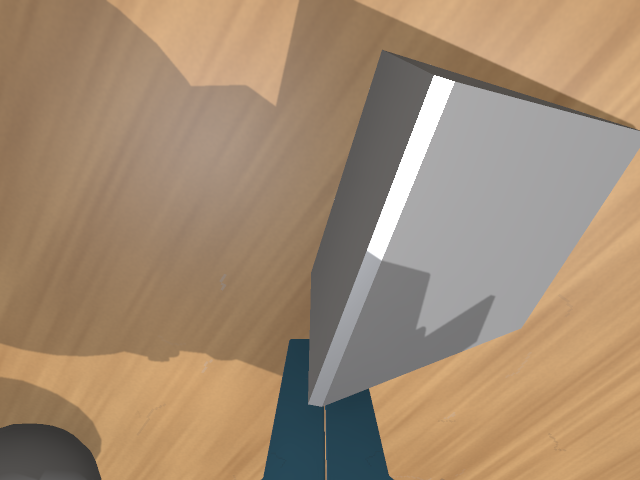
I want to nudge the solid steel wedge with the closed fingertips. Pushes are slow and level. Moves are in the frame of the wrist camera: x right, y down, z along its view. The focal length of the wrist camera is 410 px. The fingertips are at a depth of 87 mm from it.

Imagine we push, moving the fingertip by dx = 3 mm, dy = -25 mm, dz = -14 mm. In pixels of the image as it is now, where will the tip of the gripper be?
(340, 265)

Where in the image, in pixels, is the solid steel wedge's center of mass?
(444, 225)

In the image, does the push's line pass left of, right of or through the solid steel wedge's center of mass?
Left of it

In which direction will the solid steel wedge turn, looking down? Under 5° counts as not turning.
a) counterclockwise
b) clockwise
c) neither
b

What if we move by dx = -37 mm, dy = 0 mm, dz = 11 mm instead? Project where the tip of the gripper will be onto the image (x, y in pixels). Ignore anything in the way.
(167, 365)
